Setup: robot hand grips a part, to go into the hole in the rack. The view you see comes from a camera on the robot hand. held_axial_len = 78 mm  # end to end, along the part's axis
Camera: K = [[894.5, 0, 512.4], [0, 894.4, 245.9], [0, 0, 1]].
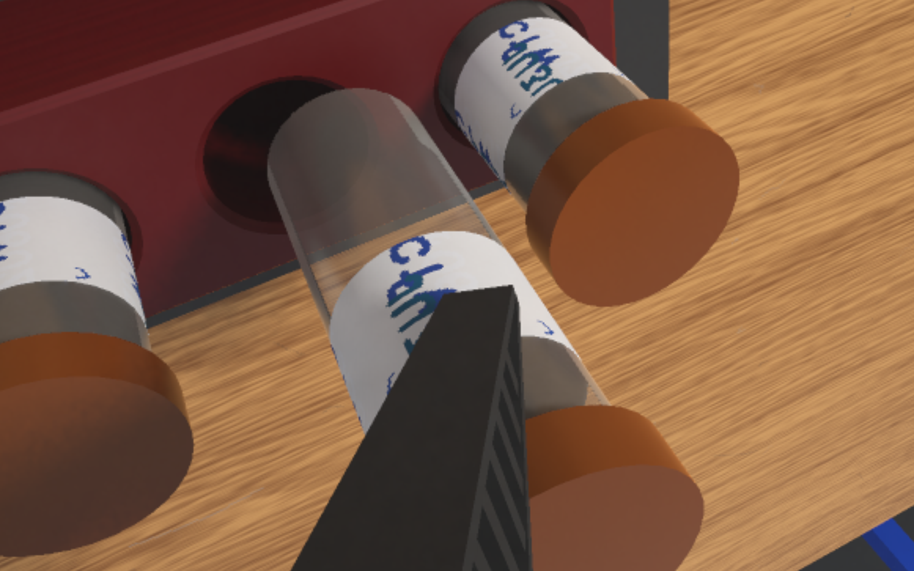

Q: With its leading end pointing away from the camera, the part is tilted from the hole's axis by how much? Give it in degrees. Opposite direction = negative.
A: +1.7
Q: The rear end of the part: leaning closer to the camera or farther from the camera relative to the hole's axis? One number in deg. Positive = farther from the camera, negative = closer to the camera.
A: -1.7
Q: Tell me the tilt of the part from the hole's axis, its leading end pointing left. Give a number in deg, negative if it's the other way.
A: -1.2
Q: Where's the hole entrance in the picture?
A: x=291, y=159
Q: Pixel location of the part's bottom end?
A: x=347, y=158
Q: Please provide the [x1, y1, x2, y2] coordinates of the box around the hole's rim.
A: [204, 84, 370, 227]
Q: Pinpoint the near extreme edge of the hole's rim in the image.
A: x=255, y=94
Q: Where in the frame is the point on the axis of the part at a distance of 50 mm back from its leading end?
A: x=461, y=376
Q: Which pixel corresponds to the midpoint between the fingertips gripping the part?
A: x=512, y=396
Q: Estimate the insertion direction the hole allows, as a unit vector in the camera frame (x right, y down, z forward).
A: [-0.42, -0.59, 0.69]
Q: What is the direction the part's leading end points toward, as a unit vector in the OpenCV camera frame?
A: [-0.40, -0.58, 0.71]
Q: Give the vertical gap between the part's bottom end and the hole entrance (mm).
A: 7.0 mm
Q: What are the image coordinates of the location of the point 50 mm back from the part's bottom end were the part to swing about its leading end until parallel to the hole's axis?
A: x=473, y=379
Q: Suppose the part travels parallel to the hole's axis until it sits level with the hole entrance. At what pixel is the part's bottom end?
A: x=334, y=135
